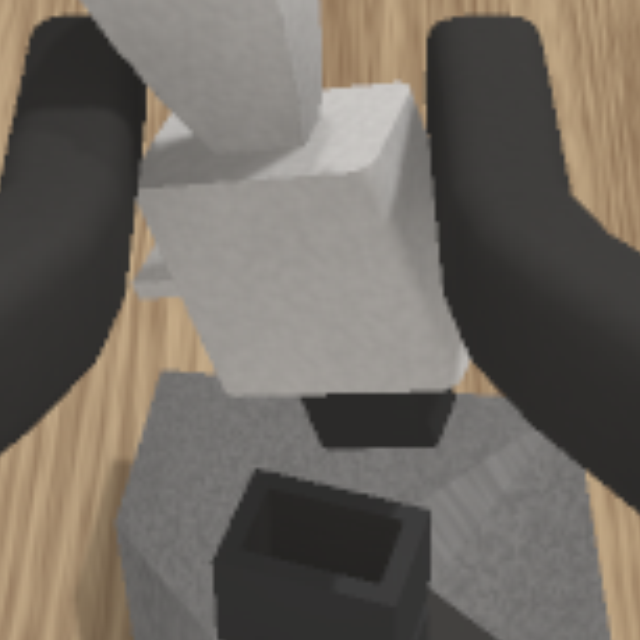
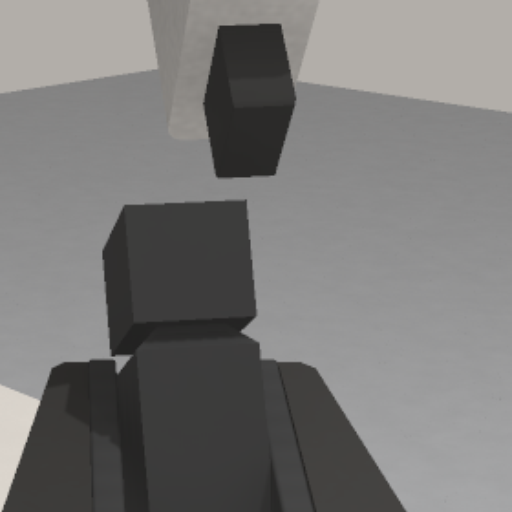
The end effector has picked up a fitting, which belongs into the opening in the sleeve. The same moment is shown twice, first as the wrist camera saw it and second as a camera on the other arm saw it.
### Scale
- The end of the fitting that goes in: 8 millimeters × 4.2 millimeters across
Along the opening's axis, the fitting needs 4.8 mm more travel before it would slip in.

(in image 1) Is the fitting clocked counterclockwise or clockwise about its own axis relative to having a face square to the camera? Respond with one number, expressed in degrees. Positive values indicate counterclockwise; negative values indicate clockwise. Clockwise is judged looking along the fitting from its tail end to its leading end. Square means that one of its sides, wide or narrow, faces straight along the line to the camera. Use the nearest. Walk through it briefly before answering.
Across its leading end, its midline runs from [336, 426] to [445, 425]
Square to the camera, that would run from [334, 450] to [446, 401]
So it's rolled about 33° clockwise
Final answer: -33

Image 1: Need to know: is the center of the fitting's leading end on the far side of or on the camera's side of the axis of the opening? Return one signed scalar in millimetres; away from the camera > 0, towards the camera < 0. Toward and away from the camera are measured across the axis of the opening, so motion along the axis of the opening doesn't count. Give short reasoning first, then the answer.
Image 1: leading end at [390, 425], opening at [322, 535]
Image 2: leading end at [255, 142], opening at [170, 226]
Let g be the gap along the axis, d the offset away from image 1's camera, and s the offset to the right in image 1
s ≈ 4.3 mm
In image 1 it looks 6.6 mm out along the axis: 0.66 g + 0.75 d - 0.02 s = 6.6
In image 2 it looks 5.0 mm out along the axis: 0.97 g - 0.12 d + 0.22 s = 5.0
Solving: g = 4.8 mm, d = 4.7 mm
Final answer: 4.7

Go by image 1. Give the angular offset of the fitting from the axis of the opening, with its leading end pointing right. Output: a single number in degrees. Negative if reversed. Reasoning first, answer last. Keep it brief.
Leading end at [390, 425]
30 mm back along its center line: [224, 32]
If it were straight, that would be at [391, 38]
The difference has a component of 168.7 px left
At about 17.93 px/mm, that's 168.7 / 17.93 = 9.4 mm
Its tail end leans asin(9.4 / 30) = 18° that way, so its leading end points right
Final answer: 18

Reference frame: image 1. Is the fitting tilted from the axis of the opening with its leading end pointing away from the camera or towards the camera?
Towards

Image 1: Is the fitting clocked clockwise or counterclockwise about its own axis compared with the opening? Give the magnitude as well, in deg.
Clockwise, 1°

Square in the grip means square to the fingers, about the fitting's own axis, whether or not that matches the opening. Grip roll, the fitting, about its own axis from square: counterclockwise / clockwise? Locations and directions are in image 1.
Clockwise
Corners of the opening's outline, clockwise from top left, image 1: [268, 487], [404, 520], [380, 584], [240, 549]
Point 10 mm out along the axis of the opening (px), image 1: [320, 421]
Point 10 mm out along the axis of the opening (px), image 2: [158, 84]
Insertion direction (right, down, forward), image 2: [0.08, 0.99, -0.10]
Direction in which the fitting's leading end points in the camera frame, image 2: [0.11, 0.90, -0.43]
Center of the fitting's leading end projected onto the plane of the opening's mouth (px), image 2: [261, 212]
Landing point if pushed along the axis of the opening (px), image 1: [390, 478]

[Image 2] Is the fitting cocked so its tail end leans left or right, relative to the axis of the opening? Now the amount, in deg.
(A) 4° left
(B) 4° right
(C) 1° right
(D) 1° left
A

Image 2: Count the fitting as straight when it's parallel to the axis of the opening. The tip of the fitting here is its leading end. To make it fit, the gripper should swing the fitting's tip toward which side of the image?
Left
